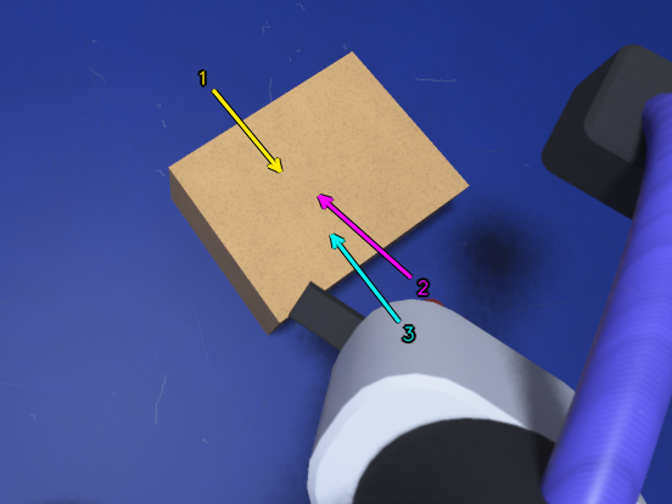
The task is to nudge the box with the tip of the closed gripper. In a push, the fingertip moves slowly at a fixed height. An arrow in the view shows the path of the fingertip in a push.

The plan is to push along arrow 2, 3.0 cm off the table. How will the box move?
It slides along with almost no turn.
